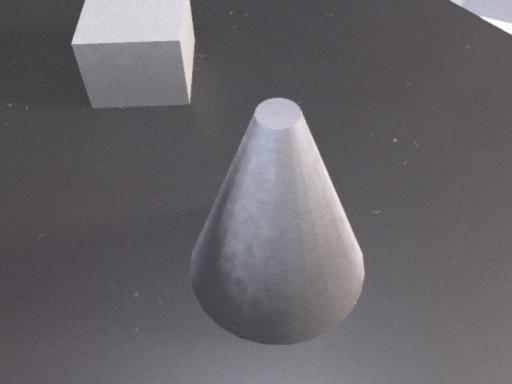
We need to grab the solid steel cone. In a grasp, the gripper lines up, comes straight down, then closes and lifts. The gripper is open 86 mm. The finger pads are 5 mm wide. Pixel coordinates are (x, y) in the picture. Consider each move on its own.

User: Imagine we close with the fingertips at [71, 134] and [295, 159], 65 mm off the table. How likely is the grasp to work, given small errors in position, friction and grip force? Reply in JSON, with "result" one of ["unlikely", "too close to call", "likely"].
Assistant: {"result": "unlikely"}

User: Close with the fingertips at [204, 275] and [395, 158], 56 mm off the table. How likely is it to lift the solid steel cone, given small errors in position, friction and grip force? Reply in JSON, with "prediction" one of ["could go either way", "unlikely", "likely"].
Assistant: {"prediction": "unlikely"}

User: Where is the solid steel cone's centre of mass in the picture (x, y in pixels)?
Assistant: [277, 227]
